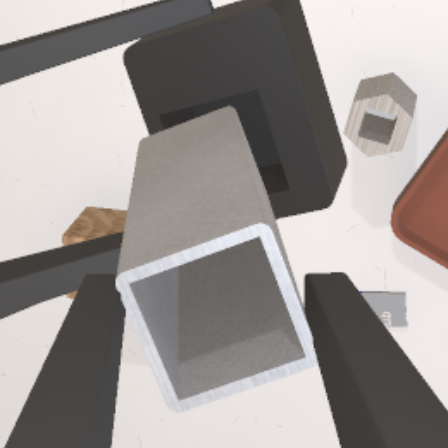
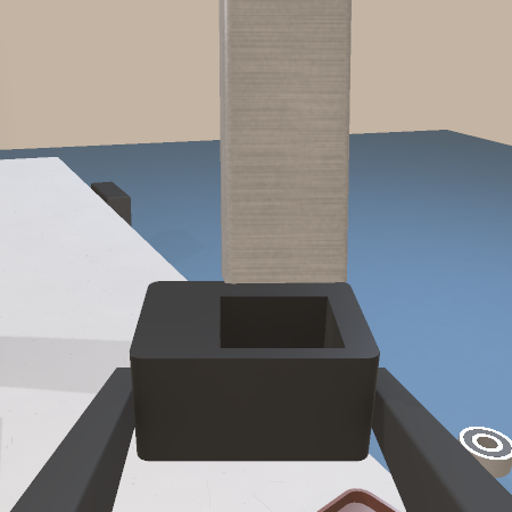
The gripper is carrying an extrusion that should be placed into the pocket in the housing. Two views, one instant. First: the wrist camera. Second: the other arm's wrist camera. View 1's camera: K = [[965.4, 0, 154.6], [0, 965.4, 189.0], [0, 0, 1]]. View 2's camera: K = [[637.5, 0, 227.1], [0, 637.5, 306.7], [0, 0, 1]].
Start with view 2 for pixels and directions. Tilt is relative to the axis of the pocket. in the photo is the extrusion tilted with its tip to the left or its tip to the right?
right
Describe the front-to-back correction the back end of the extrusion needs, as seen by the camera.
Leaning toward the camera
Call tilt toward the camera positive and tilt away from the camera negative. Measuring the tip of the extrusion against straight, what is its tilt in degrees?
+18°
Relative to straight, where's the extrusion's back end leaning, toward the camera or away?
It's leaning away from the camera.
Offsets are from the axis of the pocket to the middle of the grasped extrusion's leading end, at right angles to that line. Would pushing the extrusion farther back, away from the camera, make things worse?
No
